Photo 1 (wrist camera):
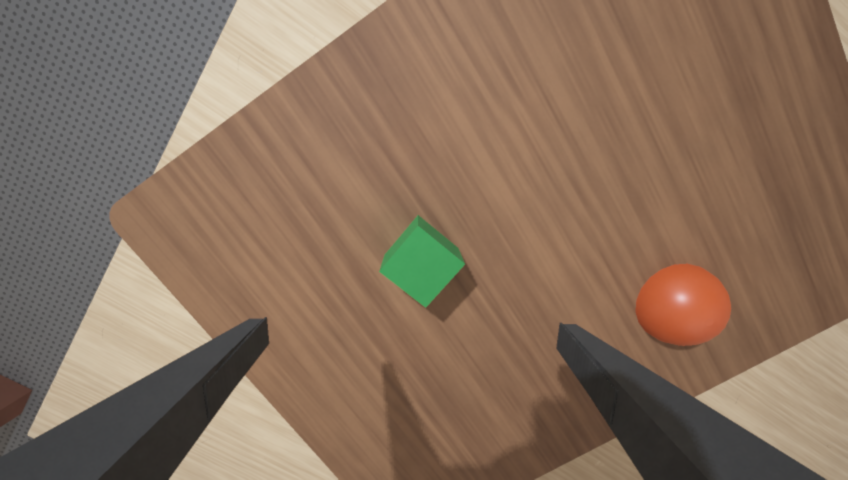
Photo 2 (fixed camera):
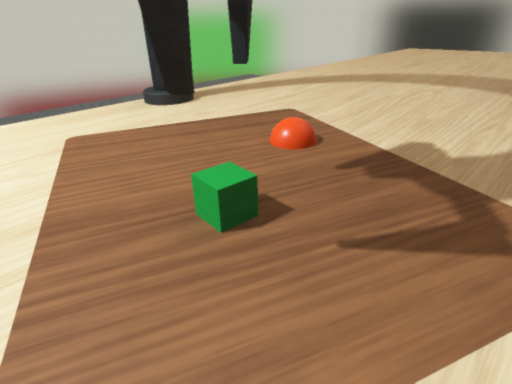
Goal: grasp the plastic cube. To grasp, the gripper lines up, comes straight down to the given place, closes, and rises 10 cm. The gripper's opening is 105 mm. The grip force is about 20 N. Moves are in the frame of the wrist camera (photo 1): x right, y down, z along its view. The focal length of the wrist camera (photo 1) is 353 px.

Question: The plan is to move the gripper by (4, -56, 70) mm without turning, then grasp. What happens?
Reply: The fingers miss it, and close on air.

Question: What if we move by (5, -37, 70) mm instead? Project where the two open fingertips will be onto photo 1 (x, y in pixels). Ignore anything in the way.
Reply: (333, 232) and (520, 236)

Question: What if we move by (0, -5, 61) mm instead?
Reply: (319, 292) and (514, 296)
